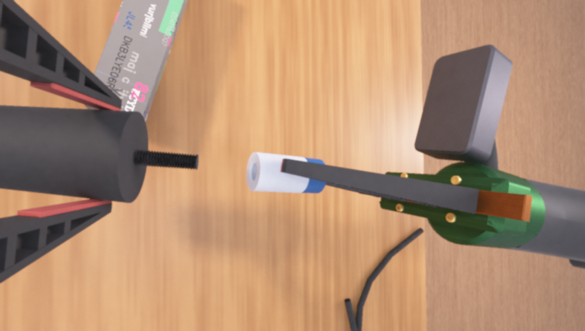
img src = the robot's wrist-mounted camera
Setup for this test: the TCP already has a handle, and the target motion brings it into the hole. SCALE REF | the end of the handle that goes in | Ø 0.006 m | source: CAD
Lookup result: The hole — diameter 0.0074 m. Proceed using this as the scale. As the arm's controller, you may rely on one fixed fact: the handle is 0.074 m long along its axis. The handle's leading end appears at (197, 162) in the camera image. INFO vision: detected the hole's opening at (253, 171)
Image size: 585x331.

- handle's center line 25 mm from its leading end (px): (124, 156)
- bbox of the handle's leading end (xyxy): [196, 154, 198, 169]
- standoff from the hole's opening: 22.1 mm
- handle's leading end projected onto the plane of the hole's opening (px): (253, 166)
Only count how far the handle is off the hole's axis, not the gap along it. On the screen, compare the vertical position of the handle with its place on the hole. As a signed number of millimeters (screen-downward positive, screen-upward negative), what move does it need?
+1.9 mm
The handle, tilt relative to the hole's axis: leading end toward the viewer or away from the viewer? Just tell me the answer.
toward
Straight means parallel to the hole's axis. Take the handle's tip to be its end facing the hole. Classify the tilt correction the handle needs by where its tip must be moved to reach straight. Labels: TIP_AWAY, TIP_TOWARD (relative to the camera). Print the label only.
TIP_AWAY
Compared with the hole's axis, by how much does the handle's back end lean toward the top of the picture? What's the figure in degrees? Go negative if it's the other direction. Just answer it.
0
